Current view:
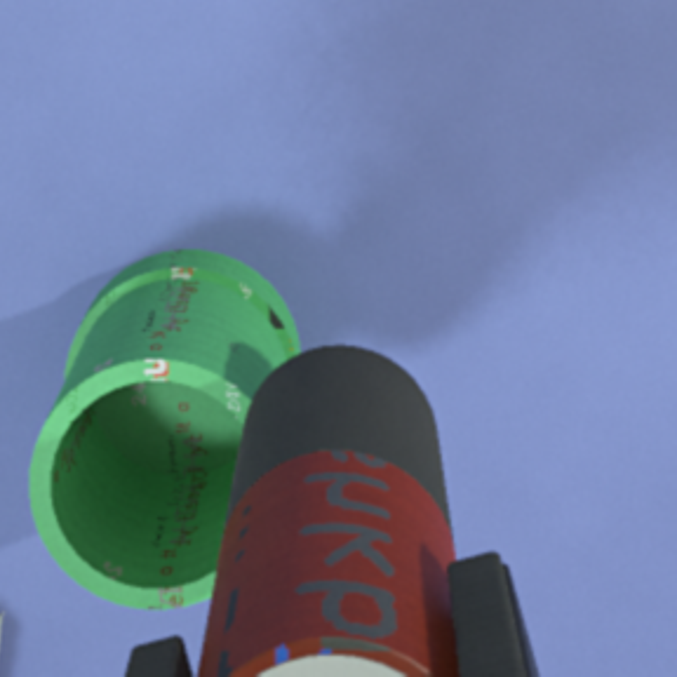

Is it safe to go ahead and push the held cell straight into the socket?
Not yet. Shift the held cell 29.8 mm to the left and 11.4 mm further from the camera. Then push it straight in.
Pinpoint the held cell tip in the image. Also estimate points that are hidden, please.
(340, 441)
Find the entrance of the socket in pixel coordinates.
(156, 485)
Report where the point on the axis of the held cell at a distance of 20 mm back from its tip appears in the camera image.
(338, 524)
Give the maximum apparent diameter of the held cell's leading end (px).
197
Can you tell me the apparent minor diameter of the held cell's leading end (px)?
193
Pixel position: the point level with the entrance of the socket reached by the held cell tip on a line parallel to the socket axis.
(340, 439)
